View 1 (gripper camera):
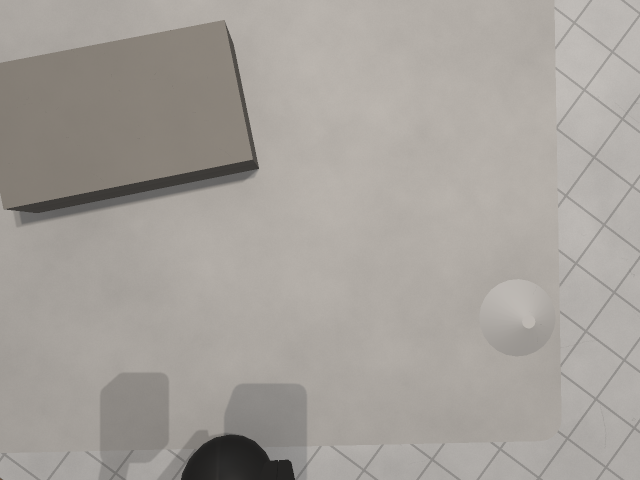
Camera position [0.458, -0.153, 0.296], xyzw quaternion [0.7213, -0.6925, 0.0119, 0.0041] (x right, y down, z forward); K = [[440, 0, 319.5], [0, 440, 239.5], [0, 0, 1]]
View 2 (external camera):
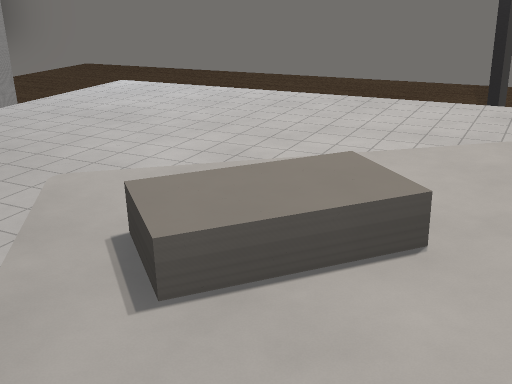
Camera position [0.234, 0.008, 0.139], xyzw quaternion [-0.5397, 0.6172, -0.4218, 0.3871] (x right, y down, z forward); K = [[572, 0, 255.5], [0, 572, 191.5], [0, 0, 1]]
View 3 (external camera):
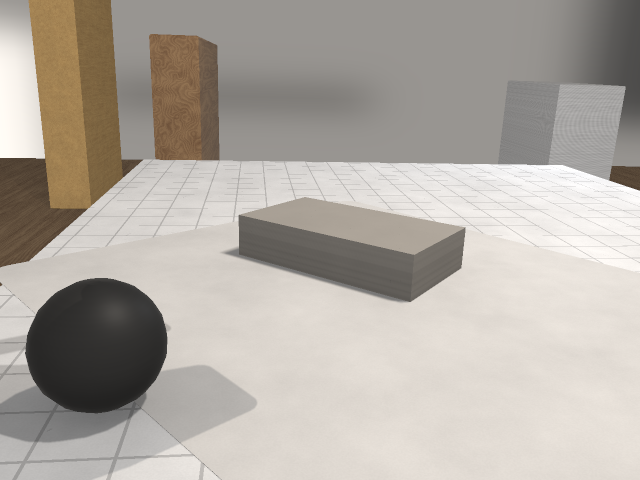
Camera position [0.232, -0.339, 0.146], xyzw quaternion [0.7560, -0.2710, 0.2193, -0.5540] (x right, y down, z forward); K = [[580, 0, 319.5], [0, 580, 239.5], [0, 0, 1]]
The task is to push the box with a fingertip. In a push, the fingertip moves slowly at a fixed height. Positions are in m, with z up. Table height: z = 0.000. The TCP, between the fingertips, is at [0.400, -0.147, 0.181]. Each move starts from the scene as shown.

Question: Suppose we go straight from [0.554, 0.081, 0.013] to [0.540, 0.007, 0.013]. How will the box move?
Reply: It slides along with almost no turn.

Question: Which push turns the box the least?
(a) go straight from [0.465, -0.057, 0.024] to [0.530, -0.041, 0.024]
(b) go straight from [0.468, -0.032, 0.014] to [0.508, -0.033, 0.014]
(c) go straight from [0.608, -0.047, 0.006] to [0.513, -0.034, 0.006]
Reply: (b)

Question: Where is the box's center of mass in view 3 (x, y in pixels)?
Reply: [349, 241]
